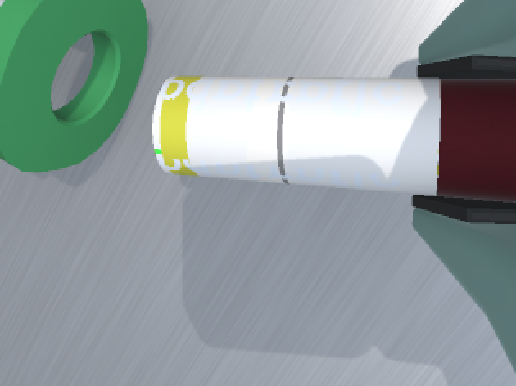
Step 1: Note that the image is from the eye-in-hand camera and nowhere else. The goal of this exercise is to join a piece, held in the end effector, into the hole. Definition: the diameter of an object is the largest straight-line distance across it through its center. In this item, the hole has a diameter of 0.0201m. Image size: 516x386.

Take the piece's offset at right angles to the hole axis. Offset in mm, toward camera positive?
3 mm
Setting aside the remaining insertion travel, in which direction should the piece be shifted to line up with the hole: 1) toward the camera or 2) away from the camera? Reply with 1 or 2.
2
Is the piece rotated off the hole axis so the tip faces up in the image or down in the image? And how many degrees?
21° down
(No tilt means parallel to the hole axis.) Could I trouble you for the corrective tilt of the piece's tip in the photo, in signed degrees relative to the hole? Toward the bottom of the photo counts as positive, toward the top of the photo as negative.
-21°
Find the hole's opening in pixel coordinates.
(87, 79)
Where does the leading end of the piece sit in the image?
(172, 124)
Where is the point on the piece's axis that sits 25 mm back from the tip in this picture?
(307, 130)
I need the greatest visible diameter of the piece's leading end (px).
98
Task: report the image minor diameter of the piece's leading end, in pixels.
40
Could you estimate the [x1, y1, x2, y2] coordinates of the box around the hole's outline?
[53, 33, 117, 123]
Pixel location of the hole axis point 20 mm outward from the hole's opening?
(165, 116)
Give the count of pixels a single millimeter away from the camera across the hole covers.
2.7
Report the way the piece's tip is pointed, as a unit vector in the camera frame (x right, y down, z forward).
[-0.92, -0.03, 0.40]
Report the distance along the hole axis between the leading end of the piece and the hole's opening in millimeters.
24 mm
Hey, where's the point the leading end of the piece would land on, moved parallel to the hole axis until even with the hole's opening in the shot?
(77, 79)
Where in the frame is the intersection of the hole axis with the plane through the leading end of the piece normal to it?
(180, 123)
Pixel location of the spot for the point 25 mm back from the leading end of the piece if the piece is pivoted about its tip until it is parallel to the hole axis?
(293, 183)
